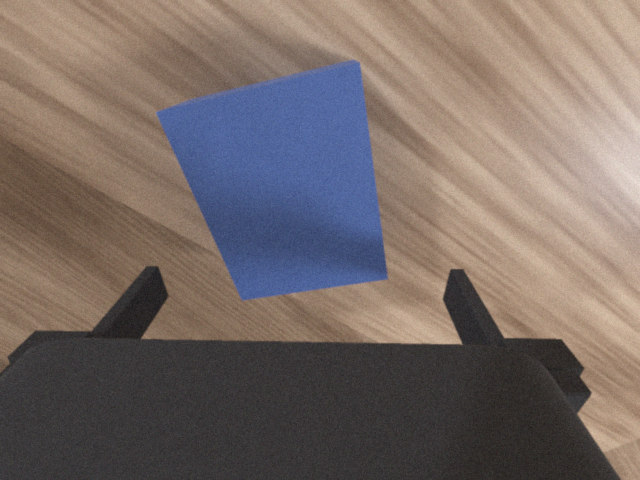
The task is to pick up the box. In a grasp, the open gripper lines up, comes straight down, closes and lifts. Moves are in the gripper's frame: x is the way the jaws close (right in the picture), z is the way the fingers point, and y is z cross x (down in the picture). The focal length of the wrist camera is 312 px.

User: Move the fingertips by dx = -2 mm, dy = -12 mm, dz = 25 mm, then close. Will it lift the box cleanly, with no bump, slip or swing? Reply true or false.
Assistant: true
